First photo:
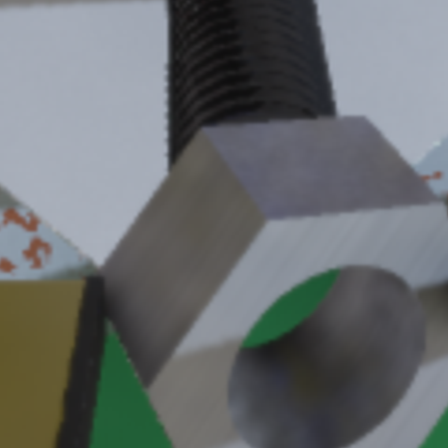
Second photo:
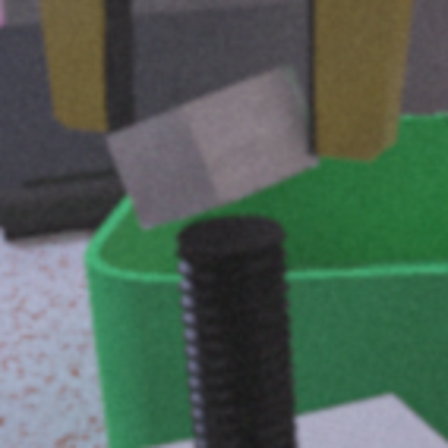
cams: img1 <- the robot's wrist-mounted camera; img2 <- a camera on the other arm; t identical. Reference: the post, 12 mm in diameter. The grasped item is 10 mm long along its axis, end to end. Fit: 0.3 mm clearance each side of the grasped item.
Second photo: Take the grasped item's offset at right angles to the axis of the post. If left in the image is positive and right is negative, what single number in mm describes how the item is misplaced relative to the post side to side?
-1 mm
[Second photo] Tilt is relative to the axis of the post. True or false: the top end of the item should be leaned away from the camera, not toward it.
False
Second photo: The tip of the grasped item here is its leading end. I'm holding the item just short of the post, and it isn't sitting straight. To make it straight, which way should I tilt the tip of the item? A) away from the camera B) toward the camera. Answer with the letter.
A
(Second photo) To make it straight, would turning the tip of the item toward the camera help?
No
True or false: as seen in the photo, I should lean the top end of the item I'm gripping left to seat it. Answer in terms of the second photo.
False
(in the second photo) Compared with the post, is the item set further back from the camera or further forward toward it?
Further back
